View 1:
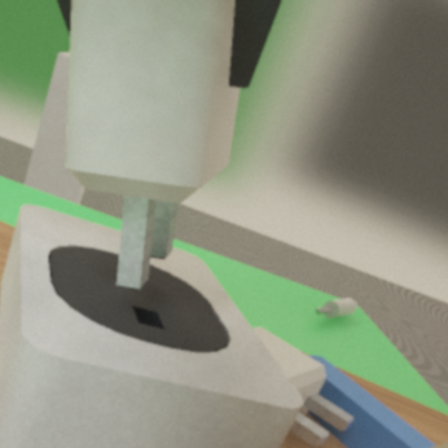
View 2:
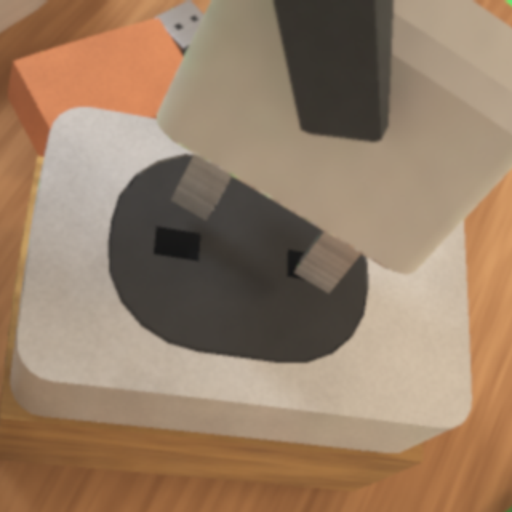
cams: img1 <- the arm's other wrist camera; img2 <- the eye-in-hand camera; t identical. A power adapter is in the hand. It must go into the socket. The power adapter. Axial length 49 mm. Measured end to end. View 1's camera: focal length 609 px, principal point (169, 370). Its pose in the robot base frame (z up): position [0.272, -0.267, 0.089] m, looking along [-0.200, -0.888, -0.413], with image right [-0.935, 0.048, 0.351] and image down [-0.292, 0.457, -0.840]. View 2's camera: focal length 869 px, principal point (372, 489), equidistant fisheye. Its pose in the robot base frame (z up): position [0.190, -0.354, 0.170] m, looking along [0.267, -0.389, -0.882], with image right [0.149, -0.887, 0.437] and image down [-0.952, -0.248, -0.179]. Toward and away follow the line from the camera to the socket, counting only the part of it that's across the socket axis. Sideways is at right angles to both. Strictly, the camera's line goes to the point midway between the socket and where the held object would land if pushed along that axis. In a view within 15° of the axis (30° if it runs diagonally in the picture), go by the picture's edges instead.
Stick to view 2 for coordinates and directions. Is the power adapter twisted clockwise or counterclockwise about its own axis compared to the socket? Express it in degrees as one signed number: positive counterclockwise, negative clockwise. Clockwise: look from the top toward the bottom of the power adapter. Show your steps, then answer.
Across its bottom, its midline runs from (175, 194) to (331, 287)
Matched to the socket, that would run from (166, 221) to (335, 259)
So it's rolled about 24° clockwise
So: -24
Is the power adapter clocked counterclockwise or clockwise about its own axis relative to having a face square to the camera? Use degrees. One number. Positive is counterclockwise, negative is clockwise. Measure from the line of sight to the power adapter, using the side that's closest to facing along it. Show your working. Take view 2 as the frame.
Across its bottom, its midline runs from (175, 194) to (331, 287)
Square to the camera, that would run from (176, 193) to (330, 288)
So it's rolled about 2° counterclockwise
So: 2
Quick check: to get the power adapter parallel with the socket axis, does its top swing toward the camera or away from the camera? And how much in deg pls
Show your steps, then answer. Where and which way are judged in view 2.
If it were straight, the power adapter would be seen about 32° from end-on
It's seen about 46° from end-on
Its top leans 46 - 32 = 14° away from the camera, so its bottom points toward the camera
So: Toward, 14°
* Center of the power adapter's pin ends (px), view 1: (147, 268)
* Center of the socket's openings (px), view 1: (138, 293)
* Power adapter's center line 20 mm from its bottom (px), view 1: (158, 158)
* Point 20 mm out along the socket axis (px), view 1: (174, 193)
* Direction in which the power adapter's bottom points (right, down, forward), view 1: [-0.11, 0.90, 0.42]
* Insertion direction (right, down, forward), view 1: [-0.35, 0.84, 0.41]
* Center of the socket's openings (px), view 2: (244, 254)
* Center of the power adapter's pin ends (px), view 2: (253, 240)
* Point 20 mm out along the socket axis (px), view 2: (288, 196)
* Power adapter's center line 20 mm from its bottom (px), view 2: (310, 154)
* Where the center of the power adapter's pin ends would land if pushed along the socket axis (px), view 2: (243, 254)
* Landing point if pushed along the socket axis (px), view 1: (138, 293)
